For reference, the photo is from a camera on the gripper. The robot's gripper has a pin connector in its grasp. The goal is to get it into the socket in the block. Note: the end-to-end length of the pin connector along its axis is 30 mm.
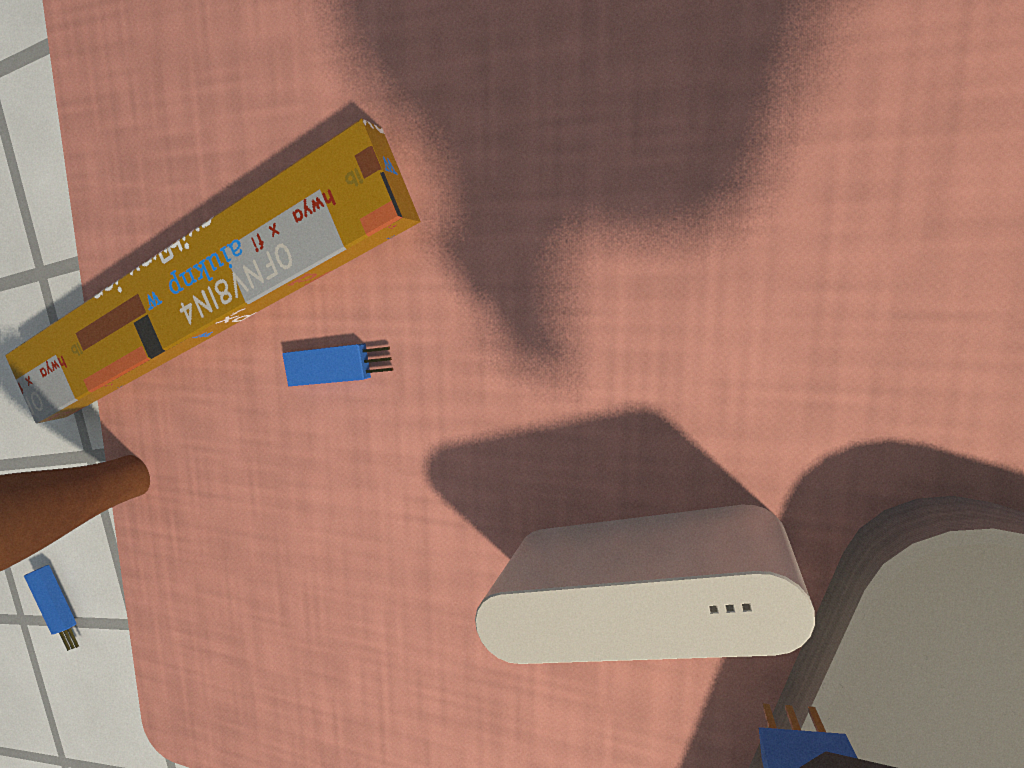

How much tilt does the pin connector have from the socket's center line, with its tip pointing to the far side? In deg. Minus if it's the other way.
+10

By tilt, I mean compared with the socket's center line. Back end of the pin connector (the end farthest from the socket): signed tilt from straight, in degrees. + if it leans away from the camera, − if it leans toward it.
-10°

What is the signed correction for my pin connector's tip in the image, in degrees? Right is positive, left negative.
4°

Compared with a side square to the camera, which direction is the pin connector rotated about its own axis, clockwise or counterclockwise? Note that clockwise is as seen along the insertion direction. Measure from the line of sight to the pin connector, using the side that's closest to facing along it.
clockwise

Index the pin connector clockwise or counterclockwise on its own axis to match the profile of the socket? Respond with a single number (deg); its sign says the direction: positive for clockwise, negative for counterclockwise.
-7

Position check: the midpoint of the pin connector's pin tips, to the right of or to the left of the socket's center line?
right

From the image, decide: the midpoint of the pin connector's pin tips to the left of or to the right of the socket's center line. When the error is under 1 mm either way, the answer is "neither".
right
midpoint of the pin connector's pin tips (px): (788, 708)
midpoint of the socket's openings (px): (729, 608)
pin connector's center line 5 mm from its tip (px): (797, 732)
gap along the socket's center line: 22 mm
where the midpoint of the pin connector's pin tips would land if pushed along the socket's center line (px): (767, 611)
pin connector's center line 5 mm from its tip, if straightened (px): (795, 739)
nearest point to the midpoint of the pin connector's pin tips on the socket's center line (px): (739, 702)
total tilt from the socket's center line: 10 deg
